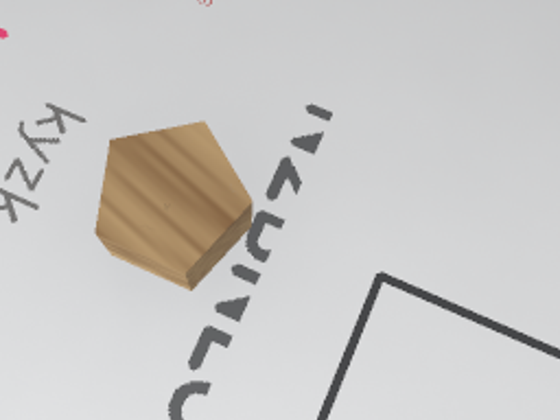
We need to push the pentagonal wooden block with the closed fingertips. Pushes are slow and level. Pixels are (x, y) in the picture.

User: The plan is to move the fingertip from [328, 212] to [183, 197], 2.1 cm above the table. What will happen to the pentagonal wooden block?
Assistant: It slides along with almost no turn.
